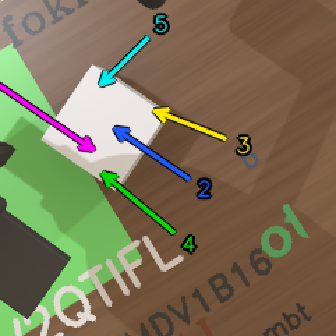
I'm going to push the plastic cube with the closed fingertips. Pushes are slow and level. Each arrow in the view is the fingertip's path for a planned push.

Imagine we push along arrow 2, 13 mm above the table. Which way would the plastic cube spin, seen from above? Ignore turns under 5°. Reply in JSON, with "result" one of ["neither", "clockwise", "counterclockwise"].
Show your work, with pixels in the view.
The push goes from (188, 178) to (115, 128).
In the view, it goes mostly left.
The center of mass is at (109, 126).
The push's line passes through the center of mass.
Pushing left, through the center of mass, slides it with almost no turn.
Answer: {"result": "neither"}
